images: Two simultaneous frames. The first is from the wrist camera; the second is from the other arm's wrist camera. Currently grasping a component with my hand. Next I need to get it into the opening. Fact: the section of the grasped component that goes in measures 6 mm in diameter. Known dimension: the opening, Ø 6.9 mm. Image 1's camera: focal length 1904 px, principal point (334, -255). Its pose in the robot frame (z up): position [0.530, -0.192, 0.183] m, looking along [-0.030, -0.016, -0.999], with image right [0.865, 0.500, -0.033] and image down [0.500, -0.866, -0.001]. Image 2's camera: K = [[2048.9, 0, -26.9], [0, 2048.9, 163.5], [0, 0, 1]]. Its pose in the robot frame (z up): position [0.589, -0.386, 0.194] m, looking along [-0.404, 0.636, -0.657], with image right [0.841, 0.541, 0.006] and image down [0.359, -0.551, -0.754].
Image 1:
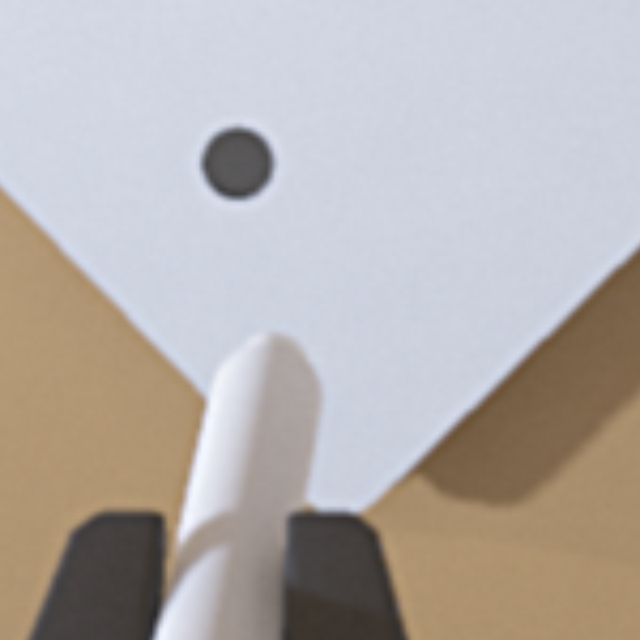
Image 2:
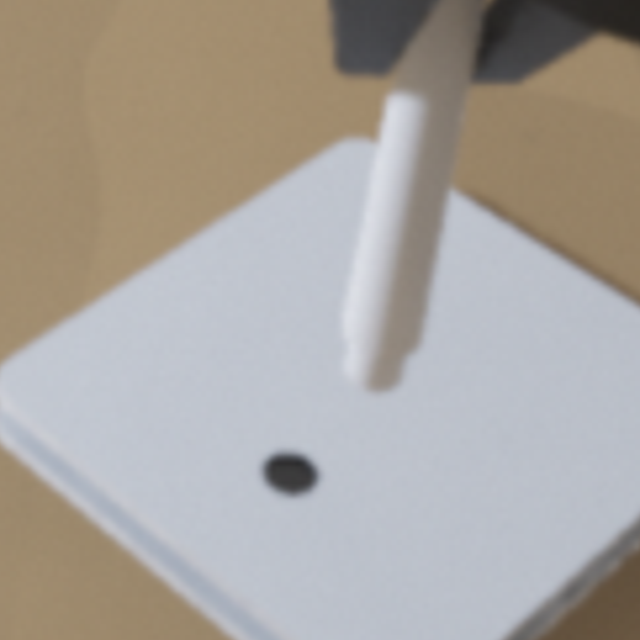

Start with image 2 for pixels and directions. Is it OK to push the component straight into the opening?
Not yet. Move the component 7.1 mm left and 8.5 mm away from the camera. Then slide it straight in.
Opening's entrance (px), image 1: (237, 163)
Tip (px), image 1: (273, 370)
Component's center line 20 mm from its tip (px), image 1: (253, 468)
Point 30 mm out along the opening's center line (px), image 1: (204, 249)
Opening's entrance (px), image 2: (290, 473)
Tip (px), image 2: (374, 372)
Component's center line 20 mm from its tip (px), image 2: (402, 233)
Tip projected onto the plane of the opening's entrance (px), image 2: (341, 541)
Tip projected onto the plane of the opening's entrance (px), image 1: (293, 270)
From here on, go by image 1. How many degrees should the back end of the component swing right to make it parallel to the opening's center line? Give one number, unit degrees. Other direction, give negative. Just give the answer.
0.0
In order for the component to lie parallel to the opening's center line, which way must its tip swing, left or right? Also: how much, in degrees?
0.0°
